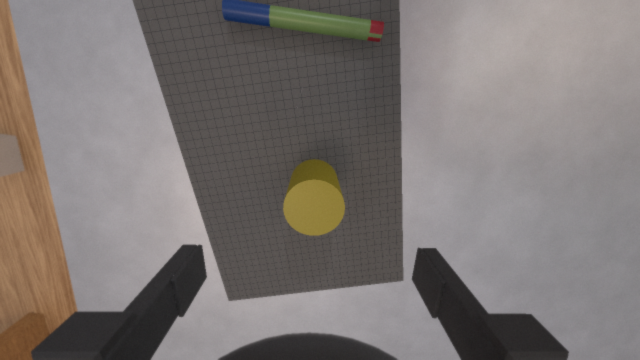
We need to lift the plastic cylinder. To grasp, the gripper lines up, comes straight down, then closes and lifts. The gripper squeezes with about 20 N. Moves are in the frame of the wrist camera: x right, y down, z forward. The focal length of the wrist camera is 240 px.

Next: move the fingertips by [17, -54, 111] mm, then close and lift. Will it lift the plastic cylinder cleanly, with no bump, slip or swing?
No

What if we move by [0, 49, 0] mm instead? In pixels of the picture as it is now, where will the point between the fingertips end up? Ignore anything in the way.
[310, 358]

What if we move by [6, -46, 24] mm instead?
[322, 173]

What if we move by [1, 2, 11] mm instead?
[314, 258]

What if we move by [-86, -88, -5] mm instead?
[135, 86]
